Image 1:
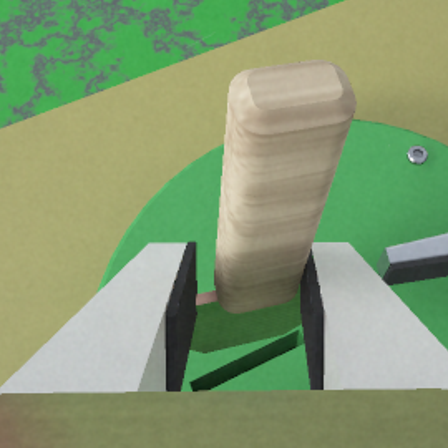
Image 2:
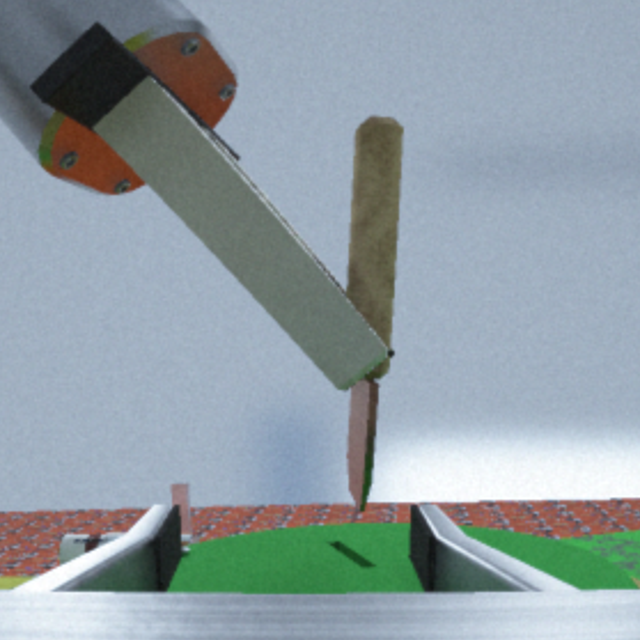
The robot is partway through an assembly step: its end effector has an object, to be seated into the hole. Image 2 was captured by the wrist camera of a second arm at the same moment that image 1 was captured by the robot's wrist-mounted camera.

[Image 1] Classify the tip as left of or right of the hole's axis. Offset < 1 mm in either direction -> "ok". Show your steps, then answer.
Tip at (244, 341), hole at (248, 362)
Gap along the axis ≈ 13.2 mm
Pushed straight in, it lands at (245, 354)
Its miss has a component of 3.0 px left
Scale that way ≈ 4.32 px/mm
Offset = 3.0 / 4.32 = 0.7 mm
Answer: ok
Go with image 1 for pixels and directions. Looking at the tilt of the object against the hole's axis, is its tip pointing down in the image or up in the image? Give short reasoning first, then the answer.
Tip at (244, 341)
50 mm back along its center line: (264, 239)
If it were straight, that would be at (237, 271)
The difference has a component of 33.2 px up in the image
At about 6.07 px/mm, that's 33.2 / 6.07 = 5.5 mm
Its back end leans asin(5.5 / 50) = 6° that way, so its tip points down in the image
Answer: down
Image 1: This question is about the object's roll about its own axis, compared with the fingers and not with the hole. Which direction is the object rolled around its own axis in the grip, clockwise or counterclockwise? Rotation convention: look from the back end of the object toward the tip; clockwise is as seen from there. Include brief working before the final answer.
Across its tip, its midline runs from (204, 351) to (283, 332)
Square in the fingers, that would run from (203, 341) to (284, 342)
So it's rolled about 14° counterclockwise
Answer: counterclockwise
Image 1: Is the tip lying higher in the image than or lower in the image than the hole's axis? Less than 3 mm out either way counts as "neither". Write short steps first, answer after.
Tip at (244, 341), hole at (248, 362)
Gap along the axis ≈ 13.2 mm
Pushed straight in, it lands at (245, 354)
Its miss has a component of 8.0 px up in the image
Scale that way ≈ 4.48 px/mm
Offset = 8.0 / 4.48 = 1.8 mm
Answer: neither
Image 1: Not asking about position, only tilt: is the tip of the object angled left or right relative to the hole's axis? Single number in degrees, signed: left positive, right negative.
+5
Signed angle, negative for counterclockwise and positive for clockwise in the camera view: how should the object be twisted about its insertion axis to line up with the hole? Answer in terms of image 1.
-11°
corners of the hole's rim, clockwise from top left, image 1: (189, 382), (299, 329), (305, 342), (194, 397)
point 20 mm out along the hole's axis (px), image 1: (246, 343)
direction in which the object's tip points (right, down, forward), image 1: [-0.11, 0.59, 0.80]
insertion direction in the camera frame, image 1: [-0.02, 0.50, 0.87]
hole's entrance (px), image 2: (350, 553)
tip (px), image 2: (356, 500)
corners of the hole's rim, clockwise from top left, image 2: (327, 542), (339, 541), (377, 566), (363, 568)
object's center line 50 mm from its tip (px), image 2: (369, 293)
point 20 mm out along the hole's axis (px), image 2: (347, 473)
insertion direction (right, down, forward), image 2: [0.04, 0.98, 0.21]
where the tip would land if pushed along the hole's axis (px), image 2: (358, 553)
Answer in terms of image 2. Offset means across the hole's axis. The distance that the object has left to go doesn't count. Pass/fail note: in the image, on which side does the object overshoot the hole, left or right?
Right
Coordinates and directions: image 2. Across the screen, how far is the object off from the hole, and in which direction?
1.9 mm to the right
